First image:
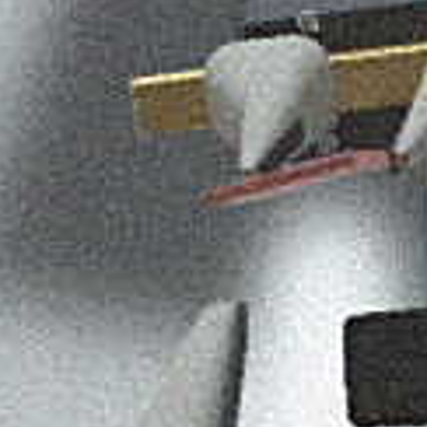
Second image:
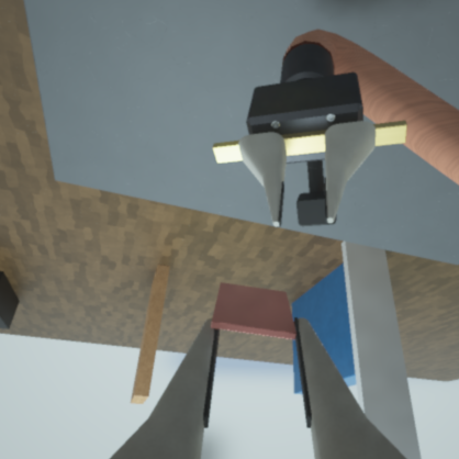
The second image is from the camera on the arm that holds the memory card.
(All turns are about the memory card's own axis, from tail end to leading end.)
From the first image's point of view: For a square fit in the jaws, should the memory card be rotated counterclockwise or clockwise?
clockwise
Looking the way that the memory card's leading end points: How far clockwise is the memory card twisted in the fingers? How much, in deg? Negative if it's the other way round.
9
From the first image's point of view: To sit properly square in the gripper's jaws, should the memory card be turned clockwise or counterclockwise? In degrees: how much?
clockwise, 9°
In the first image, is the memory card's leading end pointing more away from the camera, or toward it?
toward
